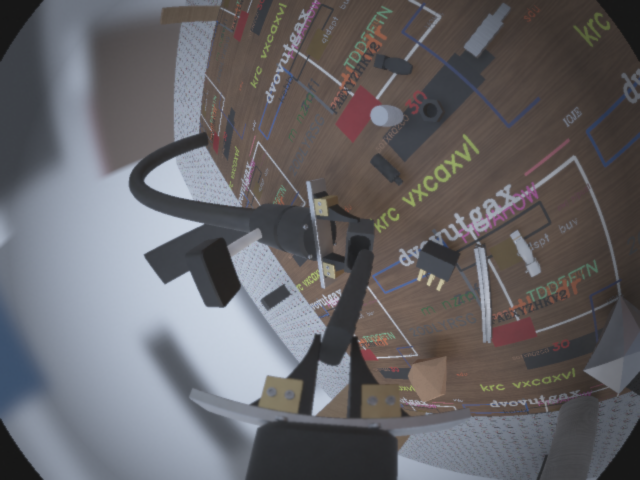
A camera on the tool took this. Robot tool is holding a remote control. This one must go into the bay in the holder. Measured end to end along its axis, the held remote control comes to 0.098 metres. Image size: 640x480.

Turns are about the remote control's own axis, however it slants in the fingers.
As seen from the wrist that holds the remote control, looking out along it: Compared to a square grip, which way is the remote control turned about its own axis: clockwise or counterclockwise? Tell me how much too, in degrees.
clockwise, 11 degrees
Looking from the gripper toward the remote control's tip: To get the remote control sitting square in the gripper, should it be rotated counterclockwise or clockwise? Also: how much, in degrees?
counterclockwise, 11 degrees
